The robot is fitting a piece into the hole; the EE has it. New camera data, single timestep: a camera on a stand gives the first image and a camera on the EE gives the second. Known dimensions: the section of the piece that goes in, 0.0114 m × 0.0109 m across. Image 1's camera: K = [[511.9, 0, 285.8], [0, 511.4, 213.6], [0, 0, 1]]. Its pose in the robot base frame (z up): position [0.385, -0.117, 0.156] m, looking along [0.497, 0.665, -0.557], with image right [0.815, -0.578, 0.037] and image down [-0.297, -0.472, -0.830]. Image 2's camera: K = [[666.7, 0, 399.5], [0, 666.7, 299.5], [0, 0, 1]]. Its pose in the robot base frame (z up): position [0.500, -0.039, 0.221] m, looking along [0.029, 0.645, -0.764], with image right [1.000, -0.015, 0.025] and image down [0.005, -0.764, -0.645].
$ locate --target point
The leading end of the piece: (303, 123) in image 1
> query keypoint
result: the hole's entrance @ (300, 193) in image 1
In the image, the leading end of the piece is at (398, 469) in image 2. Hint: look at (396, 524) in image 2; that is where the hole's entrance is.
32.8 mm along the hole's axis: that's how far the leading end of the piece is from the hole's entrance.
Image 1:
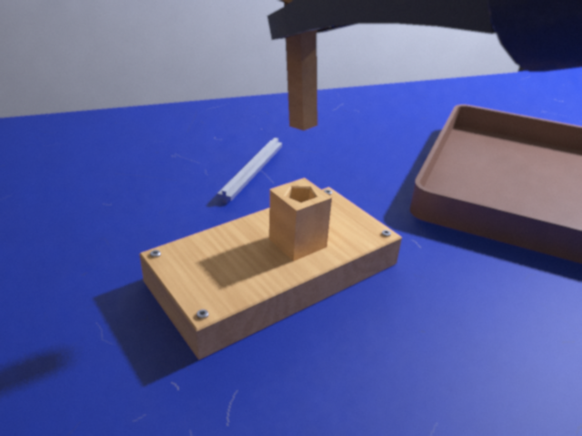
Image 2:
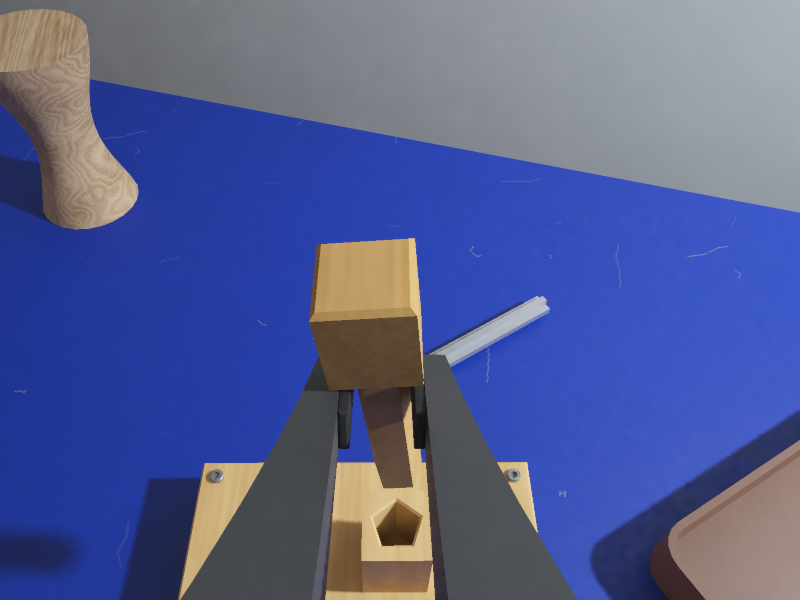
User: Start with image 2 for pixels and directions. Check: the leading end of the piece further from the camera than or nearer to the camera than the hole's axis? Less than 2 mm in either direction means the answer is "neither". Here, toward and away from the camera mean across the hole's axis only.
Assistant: neither
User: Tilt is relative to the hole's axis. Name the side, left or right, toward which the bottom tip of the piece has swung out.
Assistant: right
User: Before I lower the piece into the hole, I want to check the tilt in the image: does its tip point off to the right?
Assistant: Yes
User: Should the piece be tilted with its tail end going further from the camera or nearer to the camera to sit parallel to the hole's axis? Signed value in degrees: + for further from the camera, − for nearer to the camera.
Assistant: 1
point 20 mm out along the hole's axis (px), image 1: (303, 152)
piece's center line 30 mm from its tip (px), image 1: (301, 50)
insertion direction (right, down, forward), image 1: [-0.04, 0.83, 0.56]
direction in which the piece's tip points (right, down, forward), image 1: [0.04, 0.79, 0.61]
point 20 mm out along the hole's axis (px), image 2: (398, 493)
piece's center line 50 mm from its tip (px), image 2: (376, 348)
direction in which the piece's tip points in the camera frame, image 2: [0.08, 0.64, 0.76]
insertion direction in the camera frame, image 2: [-0.03, 0.65, 0.76]
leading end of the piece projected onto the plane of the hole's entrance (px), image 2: (395, 522)
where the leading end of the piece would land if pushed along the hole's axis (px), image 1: (299, 192)
